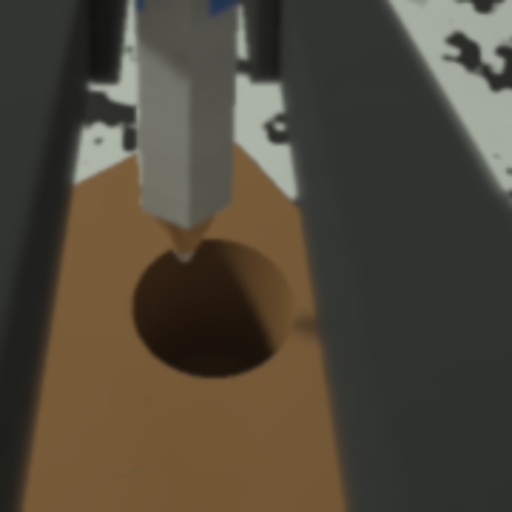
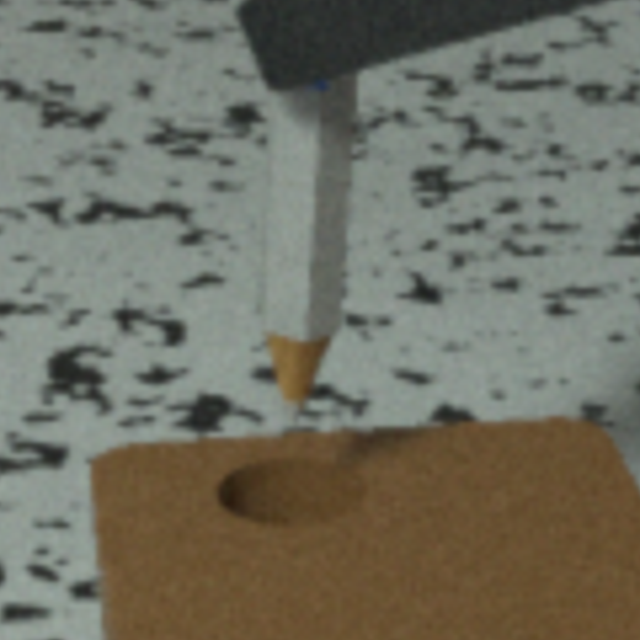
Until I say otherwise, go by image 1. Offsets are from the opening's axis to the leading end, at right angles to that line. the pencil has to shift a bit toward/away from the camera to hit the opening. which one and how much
away, 2 mm
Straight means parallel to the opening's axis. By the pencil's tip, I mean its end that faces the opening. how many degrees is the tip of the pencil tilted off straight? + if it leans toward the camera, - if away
-5°
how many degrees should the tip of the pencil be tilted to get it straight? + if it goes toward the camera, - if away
+5°
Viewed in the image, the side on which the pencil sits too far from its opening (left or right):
Left
